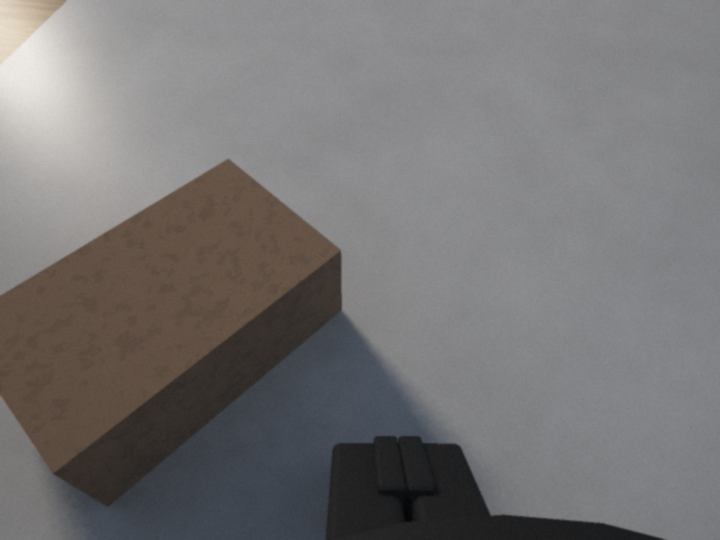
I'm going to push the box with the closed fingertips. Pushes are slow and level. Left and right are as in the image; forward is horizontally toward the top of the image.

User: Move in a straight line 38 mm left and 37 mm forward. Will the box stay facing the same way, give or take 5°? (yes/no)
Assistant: no
